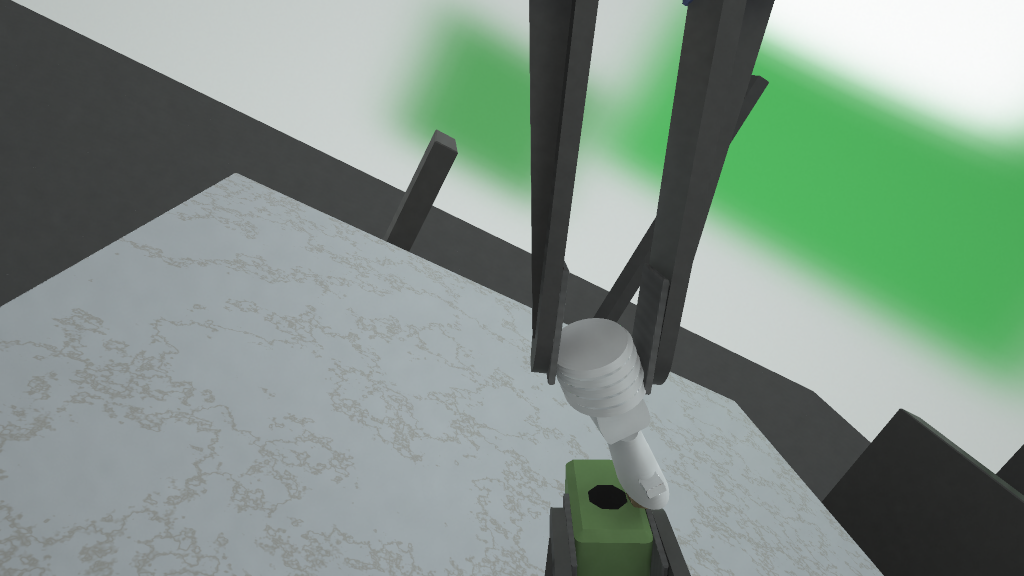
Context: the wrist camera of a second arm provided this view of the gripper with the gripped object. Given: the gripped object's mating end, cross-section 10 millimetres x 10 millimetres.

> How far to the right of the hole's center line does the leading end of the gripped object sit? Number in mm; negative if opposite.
10.6
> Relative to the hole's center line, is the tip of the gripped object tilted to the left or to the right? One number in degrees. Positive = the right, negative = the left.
21
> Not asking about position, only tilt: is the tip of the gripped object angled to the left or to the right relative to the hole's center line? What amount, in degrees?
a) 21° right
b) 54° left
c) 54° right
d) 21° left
a
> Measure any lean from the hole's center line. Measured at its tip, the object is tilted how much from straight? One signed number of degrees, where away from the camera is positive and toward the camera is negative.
+8°
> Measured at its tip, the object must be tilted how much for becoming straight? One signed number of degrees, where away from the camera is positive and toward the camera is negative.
-8°
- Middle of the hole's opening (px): (607, 496)
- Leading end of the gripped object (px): (647, 494)
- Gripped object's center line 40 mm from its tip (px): (598, 371)
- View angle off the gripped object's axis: 49°
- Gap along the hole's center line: 2.9 mm
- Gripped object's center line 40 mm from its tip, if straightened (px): (658, 357)
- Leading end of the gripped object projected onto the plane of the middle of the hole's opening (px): (646, 503)
